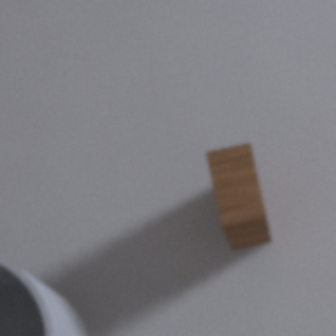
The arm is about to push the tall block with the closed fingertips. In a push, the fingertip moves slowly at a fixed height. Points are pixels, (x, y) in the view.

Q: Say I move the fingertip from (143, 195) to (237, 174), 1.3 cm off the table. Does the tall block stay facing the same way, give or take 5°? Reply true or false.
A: false

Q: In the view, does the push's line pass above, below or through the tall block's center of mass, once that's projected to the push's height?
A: Above it

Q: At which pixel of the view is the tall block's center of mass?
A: (240, 199)

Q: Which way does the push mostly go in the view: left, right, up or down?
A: right
